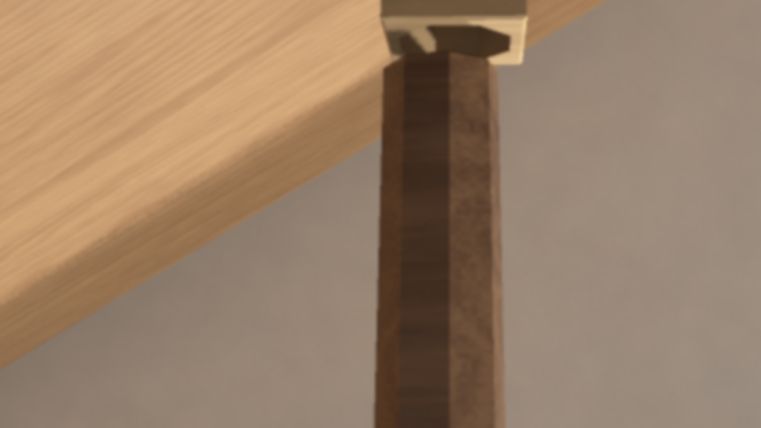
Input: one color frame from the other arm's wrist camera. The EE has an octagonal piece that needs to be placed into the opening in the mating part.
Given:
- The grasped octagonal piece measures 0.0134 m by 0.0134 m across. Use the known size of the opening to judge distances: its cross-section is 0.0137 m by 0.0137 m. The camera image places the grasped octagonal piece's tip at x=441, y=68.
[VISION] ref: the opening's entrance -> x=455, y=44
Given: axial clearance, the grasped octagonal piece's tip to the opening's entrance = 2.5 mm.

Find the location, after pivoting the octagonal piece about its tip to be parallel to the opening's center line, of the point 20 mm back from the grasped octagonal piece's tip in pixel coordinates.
x=440, y=230
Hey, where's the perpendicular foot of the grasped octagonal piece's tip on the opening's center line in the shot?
x=455, y=63
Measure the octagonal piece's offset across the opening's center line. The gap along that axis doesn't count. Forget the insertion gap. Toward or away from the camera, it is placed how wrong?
Too far away from the camera
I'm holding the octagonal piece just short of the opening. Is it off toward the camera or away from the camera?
It's off away from the camera.
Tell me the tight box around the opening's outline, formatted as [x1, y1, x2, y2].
[399, 24, 510, 61]
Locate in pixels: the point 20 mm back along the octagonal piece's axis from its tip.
x=440, y=230
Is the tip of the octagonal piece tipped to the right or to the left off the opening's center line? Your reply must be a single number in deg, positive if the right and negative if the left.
0
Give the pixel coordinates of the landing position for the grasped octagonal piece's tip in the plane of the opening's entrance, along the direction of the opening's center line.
x=441, y=48
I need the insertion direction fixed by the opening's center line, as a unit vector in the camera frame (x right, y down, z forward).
[-0.01, -0.93, 0.38]
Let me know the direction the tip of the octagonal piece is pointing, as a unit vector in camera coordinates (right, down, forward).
[-0.01, -0.93, 0.38]
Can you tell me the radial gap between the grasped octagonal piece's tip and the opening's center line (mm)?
2
